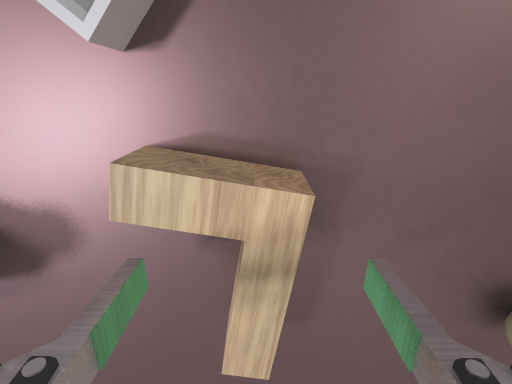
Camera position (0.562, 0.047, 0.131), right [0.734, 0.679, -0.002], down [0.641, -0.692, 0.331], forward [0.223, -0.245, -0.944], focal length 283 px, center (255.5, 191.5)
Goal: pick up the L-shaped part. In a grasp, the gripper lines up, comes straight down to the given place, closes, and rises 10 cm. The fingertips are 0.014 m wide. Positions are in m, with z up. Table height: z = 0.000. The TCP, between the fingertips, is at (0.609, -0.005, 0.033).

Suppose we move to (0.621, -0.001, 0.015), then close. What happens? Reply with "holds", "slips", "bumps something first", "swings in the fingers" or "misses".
holds

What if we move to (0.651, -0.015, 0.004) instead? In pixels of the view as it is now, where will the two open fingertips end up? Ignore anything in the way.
(217, 296) and (381, 297)

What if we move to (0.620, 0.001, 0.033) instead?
(175, 278) and (393, 279)
